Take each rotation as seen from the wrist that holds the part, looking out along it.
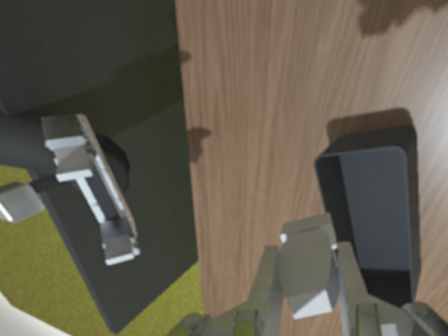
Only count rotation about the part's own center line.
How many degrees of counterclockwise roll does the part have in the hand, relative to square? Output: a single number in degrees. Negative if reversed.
+12
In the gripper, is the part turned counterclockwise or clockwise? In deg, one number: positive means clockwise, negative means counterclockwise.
-12
